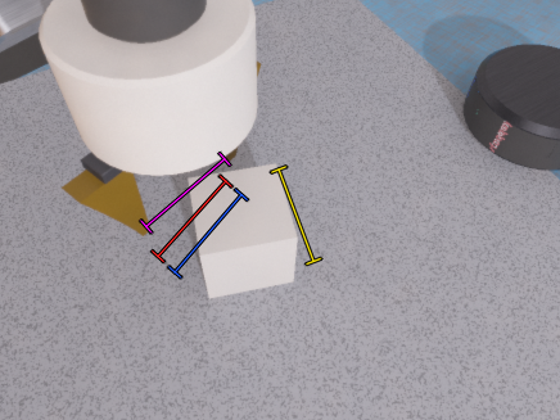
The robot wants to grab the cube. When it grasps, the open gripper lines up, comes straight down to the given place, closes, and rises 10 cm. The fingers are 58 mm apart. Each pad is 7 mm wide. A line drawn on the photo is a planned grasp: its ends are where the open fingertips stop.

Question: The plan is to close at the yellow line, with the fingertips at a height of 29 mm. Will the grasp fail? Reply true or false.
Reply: true
